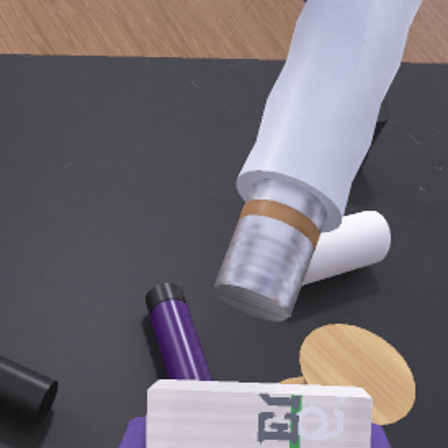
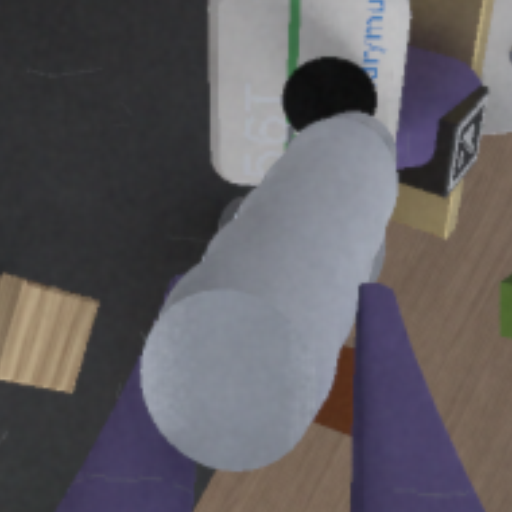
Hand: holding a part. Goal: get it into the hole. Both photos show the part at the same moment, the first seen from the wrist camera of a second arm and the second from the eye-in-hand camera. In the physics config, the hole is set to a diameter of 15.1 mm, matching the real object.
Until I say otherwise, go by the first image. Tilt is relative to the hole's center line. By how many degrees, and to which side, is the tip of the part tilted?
18° to the left
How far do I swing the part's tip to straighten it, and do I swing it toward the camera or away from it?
8°, away from the camera
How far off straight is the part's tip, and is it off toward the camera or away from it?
8°, toward the camera
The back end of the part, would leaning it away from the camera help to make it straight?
No
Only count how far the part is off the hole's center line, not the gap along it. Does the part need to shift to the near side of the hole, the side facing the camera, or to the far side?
far
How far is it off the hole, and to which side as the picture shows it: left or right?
1.3 mm to the left
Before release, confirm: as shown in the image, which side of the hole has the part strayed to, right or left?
Left
